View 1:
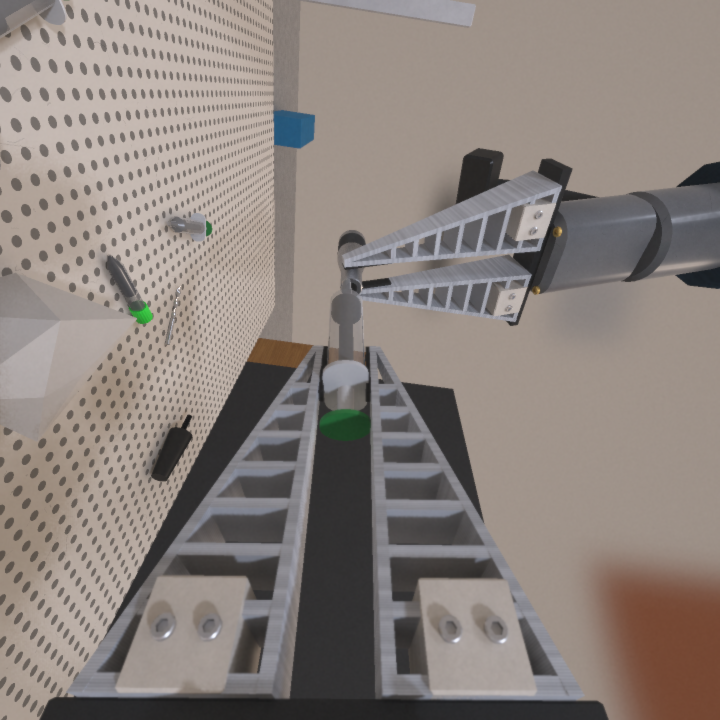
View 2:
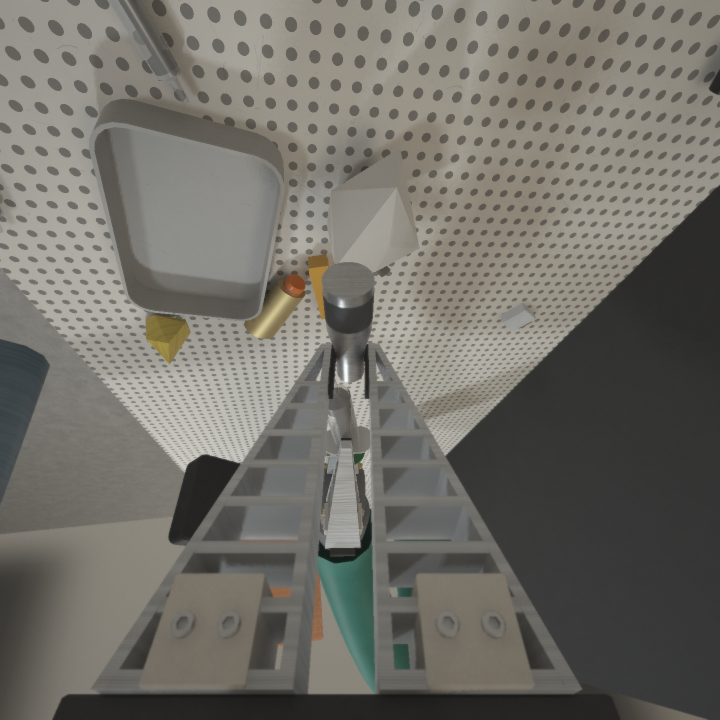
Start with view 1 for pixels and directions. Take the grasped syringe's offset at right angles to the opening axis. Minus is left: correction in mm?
2.3 mm

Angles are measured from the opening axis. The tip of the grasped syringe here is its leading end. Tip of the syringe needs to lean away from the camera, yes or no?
Yes

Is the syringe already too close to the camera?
Yes
